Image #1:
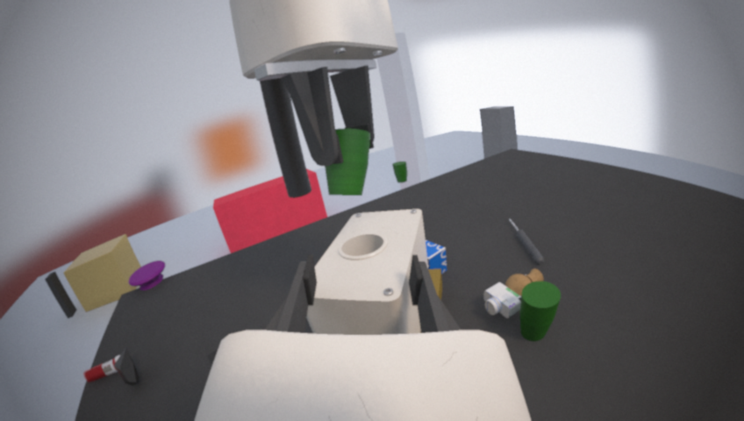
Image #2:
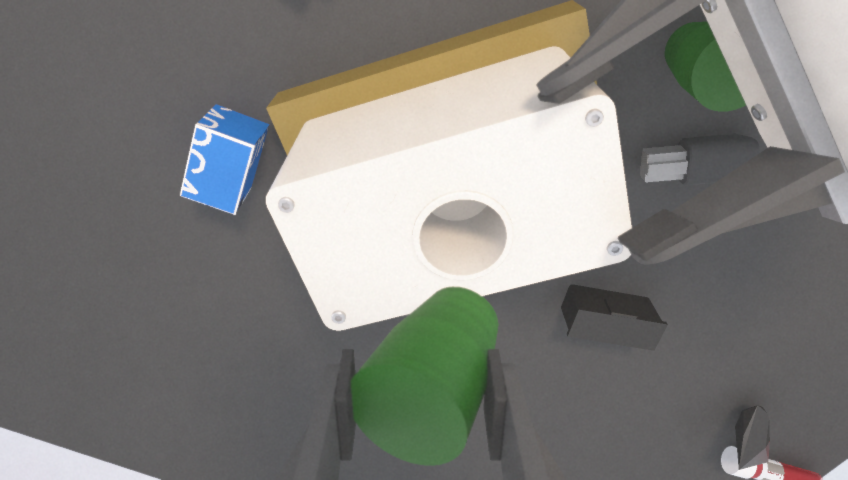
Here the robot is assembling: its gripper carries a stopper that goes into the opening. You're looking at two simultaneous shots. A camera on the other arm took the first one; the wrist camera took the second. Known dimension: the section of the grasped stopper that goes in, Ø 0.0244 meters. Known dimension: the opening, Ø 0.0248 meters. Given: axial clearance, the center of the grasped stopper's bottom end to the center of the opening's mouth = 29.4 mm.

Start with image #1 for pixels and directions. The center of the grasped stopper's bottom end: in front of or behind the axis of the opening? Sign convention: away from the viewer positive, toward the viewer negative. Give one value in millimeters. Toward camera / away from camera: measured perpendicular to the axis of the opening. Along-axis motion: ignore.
5
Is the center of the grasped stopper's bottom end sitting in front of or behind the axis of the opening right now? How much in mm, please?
5 mm behind
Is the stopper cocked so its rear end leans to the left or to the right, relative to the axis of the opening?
right
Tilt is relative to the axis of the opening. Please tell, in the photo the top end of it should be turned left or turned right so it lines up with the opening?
left
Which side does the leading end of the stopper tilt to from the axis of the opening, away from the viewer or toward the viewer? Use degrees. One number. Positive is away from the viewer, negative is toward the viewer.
-17.4
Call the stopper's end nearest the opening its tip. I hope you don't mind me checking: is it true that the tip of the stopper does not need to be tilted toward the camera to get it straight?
Yes
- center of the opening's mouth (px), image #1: (362, 244)
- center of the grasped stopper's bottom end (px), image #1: (345, 195)
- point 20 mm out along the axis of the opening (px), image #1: (355, 212)
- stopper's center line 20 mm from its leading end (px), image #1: (346, 159)
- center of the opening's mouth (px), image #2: (463, 238)
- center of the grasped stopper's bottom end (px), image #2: (461, 318)
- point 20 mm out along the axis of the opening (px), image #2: (467, 277)
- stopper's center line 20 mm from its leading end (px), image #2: (431, 370)
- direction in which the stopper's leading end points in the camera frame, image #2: [0.38, -0.47, 0.80]
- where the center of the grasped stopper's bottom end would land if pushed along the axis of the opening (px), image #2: (455, 256)
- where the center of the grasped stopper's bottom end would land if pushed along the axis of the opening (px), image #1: (356, 241)
